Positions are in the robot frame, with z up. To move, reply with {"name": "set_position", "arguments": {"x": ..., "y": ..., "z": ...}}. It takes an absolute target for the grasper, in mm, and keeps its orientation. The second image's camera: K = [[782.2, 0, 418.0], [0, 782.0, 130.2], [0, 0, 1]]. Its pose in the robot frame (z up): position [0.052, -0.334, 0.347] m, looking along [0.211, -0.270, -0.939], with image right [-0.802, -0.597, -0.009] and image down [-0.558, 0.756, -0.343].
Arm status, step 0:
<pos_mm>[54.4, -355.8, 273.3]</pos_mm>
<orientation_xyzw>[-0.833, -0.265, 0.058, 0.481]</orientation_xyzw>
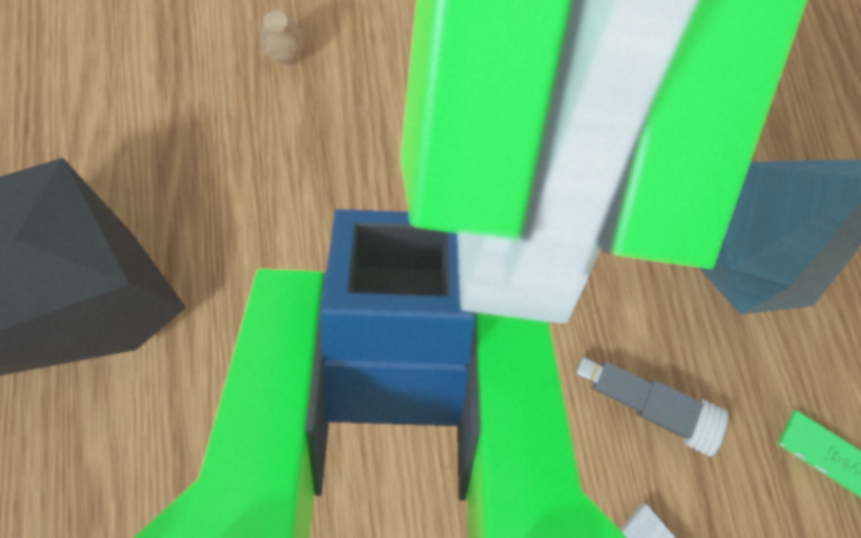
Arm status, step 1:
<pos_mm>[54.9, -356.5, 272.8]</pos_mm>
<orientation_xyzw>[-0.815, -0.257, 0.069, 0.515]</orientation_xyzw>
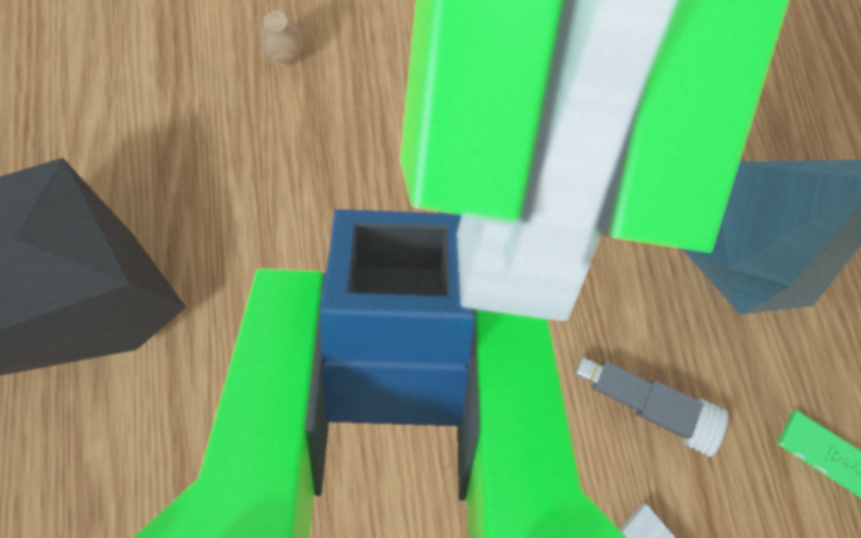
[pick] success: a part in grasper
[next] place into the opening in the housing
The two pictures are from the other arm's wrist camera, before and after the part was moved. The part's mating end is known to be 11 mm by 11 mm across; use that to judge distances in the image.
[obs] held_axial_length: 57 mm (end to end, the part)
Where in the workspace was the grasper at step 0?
[54.4, -355.8, 273.3]
